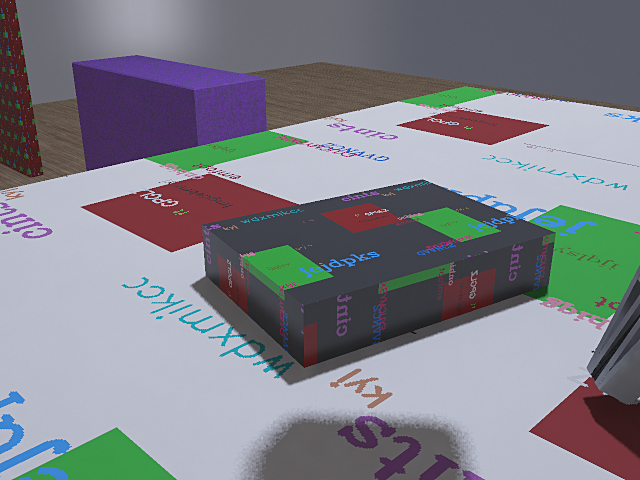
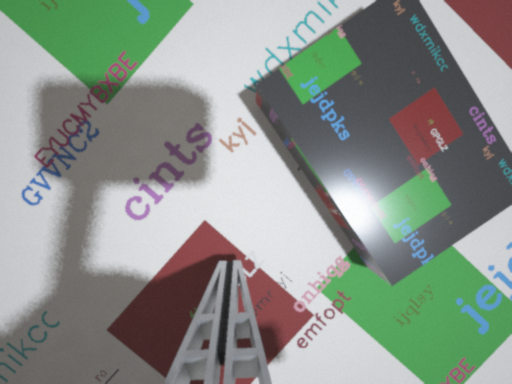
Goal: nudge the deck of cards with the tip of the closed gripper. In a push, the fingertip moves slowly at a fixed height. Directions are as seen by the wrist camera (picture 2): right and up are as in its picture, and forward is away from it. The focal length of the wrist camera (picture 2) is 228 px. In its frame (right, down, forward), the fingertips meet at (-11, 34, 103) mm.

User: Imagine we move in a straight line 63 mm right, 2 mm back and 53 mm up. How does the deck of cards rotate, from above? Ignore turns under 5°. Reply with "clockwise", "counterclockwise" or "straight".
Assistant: straight

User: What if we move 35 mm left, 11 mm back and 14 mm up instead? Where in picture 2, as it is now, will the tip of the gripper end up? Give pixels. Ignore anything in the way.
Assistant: (141, 242)

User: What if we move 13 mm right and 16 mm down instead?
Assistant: (259, 304)
